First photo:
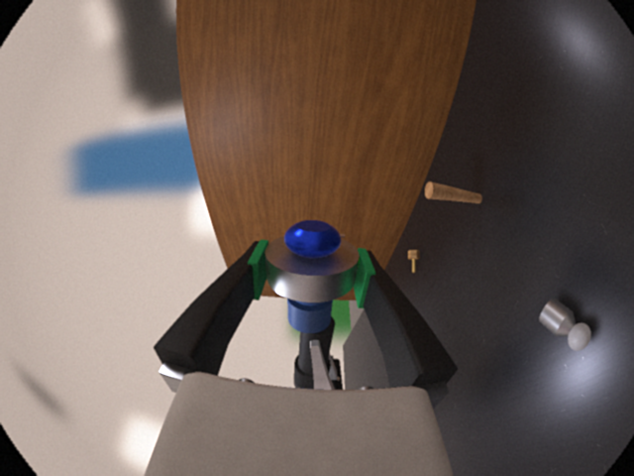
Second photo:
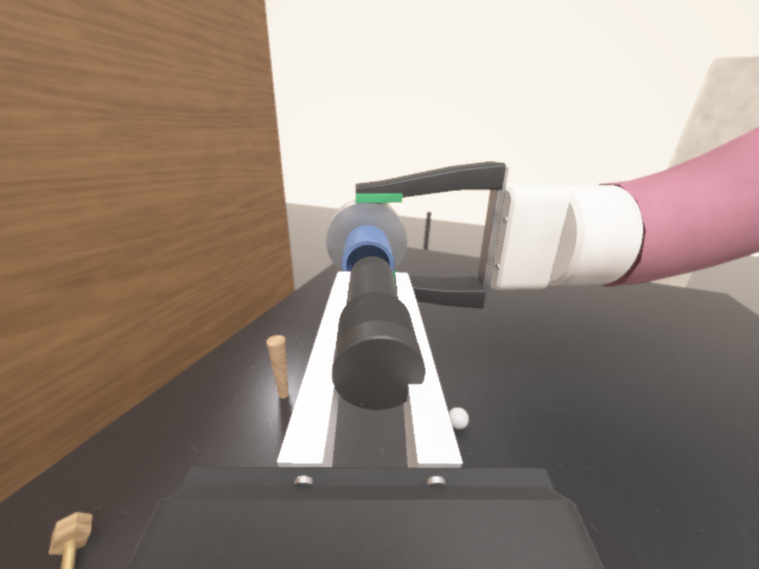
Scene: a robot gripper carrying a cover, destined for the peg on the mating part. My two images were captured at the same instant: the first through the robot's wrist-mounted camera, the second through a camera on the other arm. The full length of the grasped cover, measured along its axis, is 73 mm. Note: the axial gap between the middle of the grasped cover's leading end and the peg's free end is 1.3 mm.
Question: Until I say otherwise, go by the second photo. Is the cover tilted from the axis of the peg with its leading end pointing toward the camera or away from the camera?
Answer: away
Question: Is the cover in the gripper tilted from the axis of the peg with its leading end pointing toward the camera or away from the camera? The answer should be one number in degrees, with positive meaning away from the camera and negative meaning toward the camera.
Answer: 2.3
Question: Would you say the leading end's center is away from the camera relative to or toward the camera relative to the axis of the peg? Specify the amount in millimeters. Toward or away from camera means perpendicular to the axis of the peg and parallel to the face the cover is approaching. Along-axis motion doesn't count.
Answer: toward, 6.7 mm
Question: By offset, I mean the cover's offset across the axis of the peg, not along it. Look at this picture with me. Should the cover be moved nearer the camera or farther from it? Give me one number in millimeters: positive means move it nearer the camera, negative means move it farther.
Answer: -6.7 mm
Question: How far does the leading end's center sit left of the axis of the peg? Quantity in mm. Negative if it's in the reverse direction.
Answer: 1.7
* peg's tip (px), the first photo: [318, 322]
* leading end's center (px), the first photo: [309, 318]
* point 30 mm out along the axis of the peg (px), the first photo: [322, 290]
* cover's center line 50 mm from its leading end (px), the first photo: [311, 260]
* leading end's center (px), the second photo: [368, 265]
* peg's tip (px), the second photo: [371, 276]
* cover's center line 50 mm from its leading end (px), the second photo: [366, 238]
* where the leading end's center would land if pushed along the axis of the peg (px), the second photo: [368, 266]
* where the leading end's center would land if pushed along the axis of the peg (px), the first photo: [309, 319]
